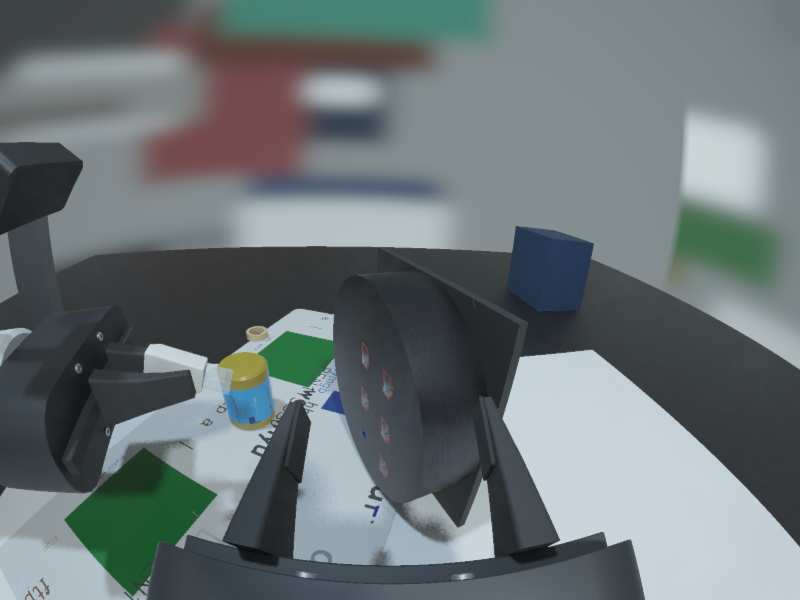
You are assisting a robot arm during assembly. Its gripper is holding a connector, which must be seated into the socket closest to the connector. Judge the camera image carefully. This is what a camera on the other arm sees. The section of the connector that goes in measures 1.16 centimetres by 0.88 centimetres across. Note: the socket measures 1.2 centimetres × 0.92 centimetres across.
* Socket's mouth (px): (364, 356)
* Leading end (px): (231, 382)
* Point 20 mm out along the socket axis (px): (330, 362)
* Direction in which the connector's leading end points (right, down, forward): [0.86, 0.27, 0.44]
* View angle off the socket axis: 72°
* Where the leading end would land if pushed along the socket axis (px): (364, 361)
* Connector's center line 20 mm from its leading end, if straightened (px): (195, 387)
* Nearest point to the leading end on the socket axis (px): (229, 377)
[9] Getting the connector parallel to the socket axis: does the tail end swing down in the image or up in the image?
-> Down
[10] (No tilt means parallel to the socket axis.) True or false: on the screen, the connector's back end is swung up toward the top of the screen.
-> True
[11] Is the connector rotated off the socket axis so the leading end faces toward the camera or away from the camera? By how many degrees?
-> Away, 6°
